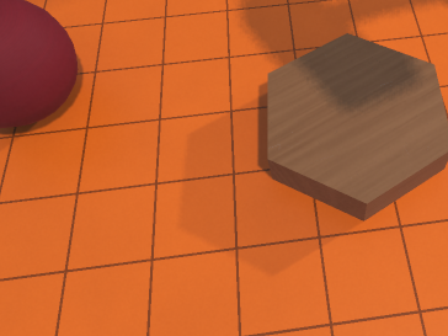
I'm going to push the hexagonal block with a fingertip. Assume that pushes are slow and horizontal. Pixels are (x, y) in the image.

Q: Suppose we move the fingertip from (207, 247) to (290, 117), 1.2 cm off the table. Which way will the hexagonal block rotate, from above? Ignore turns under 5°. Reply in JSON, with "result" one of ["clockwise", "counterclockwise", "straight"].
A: {"result": "clockwise"}
